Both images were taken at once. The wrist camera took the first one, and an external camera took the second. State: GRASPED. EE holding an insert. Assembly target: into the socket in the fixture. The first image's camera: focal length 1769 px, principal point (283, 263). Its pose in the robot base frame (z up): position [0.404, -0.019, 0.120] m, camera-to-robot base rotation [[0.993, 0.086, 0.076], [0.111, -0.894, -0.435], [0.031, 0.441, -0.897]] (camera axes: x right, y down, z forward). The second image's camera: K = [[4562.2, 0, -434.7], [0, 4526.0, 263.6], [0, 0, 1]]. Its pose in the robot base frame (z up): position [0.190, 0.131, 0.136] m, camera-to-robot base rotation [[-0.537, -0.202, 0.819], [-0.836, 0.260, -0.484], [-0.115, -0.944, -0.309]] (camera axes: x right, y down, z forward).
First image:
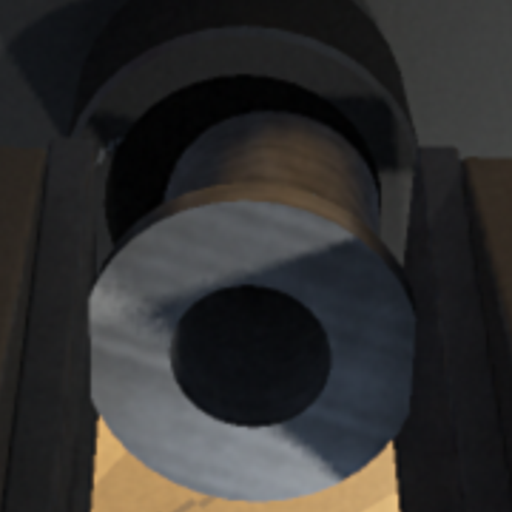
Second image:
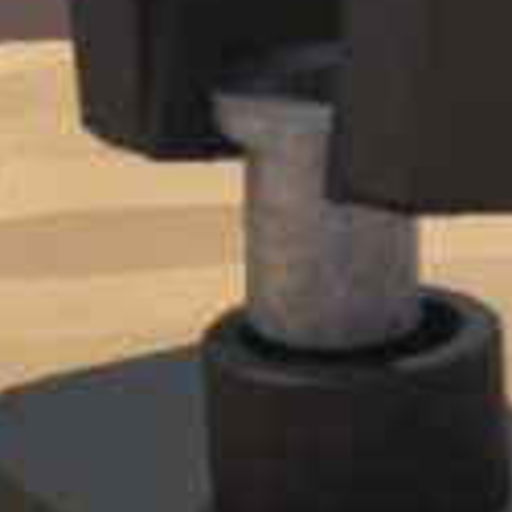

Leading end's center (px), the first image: (272, 211)
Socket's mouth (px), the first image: (243, 205)
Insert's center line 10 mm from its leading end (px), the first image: (259, 294)
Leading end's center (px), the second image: (333, 313)
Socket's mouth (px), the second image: (349, 327)
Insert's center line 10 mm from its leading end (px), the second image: (332, 175)
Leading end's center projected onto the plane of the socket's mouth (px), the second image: (333, 323)
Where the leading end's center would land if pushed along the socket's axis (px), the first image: (272, 206)

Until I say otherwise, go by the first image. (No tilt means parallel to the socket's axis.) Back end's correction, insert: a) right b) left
a

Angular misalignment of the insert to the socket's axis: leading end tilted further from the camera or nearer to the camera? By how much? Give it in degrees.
1° further

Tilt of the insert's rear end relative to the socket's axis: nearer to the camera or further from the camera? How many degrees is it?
1° nearer
